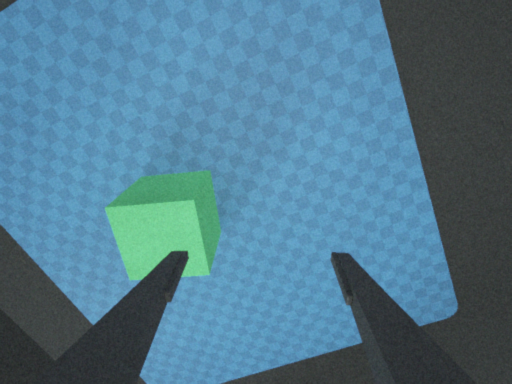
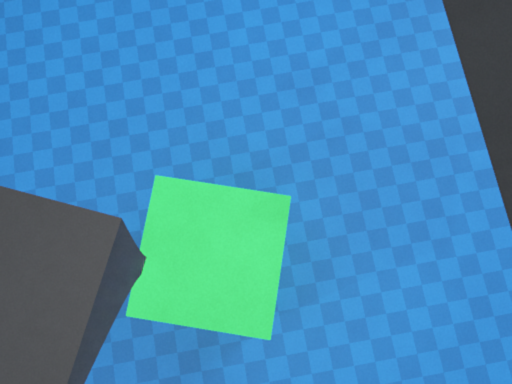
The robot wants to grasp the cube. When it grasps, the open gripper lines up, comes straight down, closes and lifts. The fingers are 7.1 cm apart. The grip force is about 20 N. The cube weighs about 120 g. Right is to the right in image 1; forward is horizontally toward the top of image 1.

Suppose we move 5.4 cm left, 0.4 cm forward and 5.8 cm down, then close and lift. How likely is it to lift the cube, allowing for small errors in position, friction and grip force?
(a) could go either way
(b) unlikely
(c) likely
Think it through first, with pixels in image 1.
Open fingertips: [131, 197] and [233, 198]
Their height above the table: 1.6 cm
Way in: clear.
The fingers overlap it by 3.5 cm from their tips.
Width at the pads: 5.1 cm
Once gripped, the pads press on it head-on.
Weight: about 120 g
Center of mass: [172, 221], 1.3 cm horizontally from the middle of where it's gripped
The pads can hold that.
Answer: c
